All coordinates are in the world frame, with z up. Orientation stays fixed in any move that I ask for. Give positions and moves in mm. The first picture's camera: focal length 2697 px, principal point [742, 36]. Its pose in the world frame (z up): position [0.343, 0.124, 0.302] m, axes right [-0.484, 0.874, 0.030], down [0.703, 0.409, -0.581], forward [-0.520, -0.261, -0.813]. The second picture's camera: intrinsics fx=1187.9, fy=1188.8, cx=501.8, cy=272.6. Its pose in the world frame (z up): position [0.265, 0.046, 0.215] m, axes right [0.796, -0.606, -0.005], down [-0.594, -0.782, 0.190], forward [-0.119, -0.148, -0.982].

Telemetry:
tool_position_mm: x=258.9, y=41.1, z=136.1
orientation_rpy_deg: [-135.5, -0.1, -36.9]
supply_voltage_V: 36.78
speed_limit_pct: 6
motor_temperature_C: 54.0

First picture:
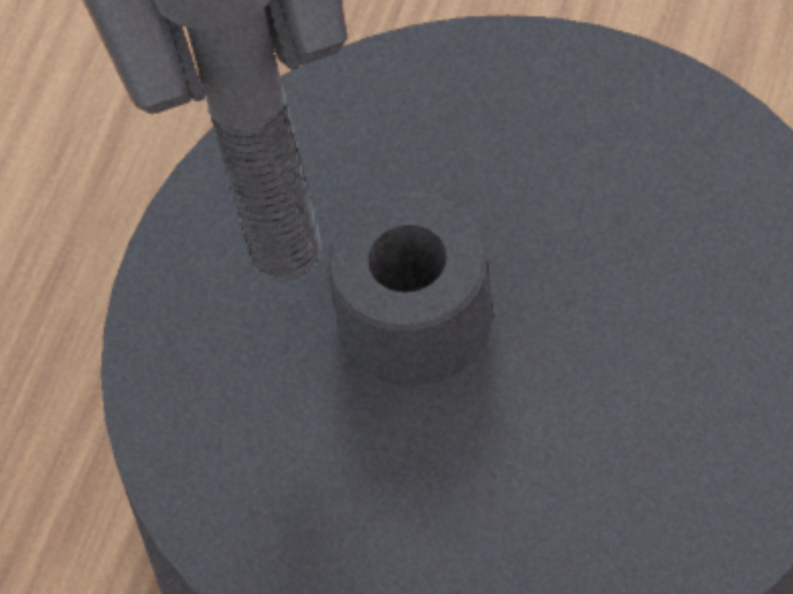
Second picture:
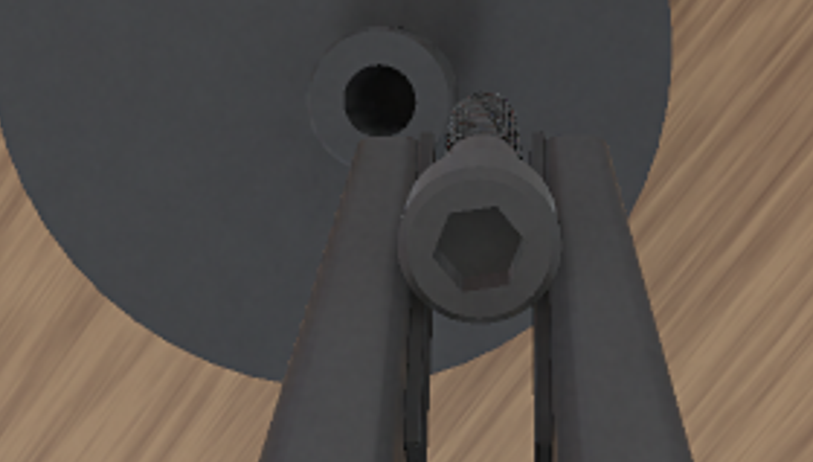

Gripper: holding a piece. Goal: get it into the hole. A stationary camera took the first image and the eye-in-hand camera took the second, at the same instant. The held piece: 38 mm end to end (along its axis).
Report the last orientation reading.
[-135.5, -0.1, -36.9]
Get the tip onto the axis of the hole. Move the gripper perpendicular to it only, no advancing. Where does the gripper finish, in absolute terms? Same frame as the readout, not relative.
x=252.5, y=48.3, z=136.1
